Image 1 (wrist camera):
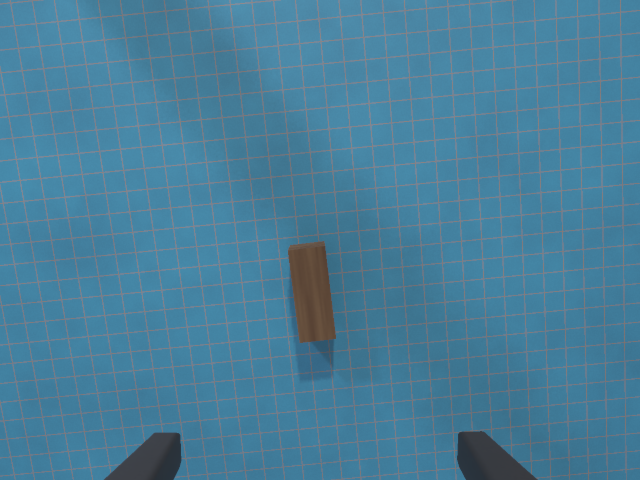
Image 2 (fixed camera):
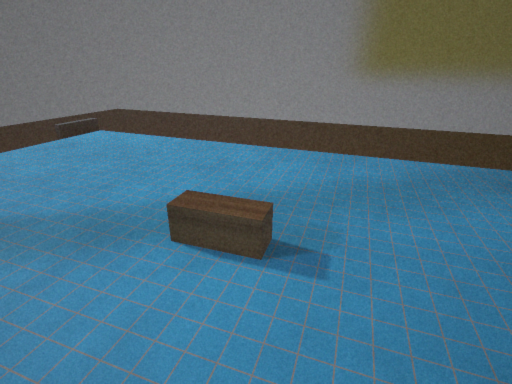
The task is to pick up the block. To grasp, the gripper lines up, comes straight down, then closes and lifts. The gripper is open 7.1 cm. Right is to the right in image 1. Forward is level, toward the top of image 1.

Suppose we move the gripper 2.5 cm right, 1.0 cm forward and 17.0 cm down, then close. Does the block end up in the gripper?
No

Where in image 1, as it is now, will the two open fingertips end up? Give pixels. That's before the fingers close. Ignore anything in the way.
(301, 275) and (410, 275)

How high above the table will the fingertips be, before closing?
-0.5 cm

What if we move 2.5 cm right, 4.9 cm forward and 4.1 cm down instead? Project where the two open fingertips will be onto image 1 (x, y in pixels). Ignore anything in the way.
(288, 239) and (498, 239)
